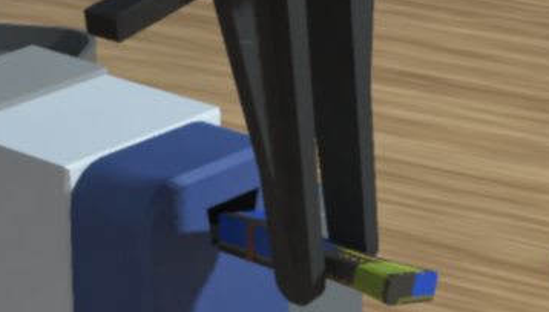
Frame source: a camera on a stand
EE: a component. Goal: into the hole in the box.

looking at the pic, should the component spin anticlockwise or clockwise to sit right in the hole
anticlockwise
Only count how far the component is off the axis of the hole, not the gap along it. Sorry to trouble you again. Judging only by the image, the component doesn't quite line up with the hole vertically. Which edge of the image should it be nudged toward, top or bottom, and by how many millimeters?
Top, 2.3 mm
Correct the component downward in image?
No
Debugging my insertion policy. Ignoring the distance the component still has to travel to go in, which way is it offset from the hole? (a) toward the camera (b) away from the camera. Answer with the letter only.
a
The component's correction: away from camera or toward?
Away from the camera.
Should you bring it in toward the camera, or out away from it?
Out away from it
